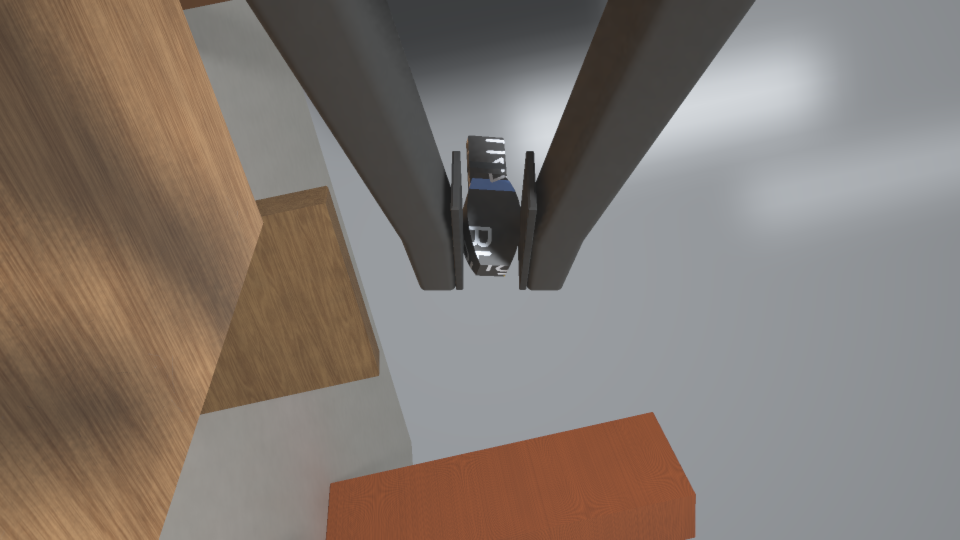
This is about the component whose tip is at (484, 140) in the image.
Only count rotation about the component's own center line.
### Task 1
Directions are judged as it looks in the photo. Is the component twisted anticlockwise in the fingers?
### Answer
no
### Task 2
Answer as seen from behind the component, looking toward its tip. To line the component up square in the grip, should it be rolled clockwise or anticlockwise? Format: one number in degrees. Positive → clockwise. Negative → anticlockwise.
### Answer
-10
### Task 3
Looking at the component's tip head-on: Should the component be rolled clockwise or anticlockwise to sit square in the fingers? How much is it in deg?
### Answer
10 degrees clockwise
